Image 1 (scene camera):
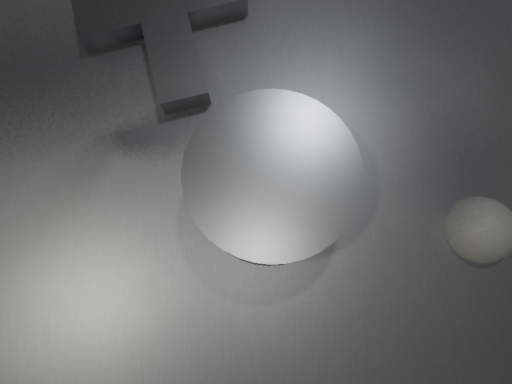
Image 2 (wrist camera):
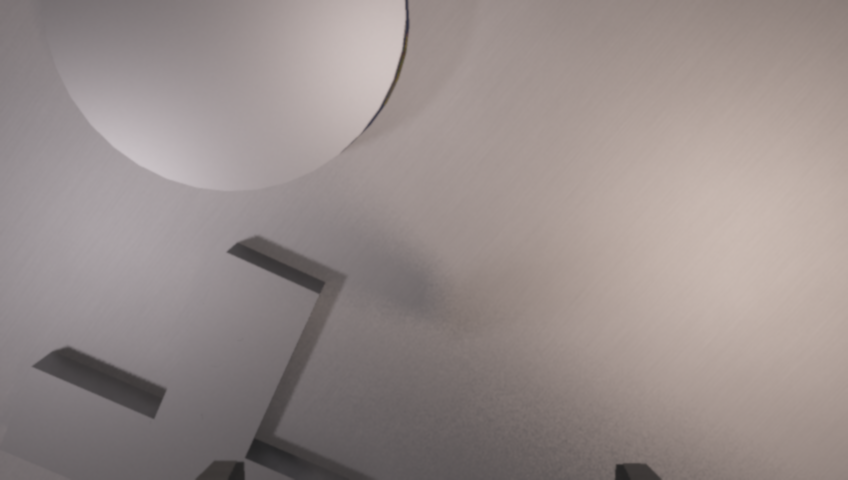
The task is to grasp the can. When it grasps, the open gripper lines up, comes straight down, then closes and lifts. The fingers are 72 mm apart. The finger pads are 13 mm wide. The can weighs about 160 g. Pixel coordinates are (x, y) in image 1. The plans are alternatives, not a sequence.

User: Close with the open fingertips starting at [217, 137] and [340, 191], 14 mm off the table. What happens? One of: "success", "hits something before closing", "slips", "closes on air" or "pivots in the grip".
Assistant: hits something before closing

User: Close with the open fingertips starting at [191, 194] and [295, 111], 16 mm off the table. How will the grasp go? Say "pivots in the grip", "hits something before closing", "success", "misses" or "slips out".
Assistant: hits something before closing

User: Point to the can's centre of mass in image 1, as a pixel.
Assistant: [270, 181]
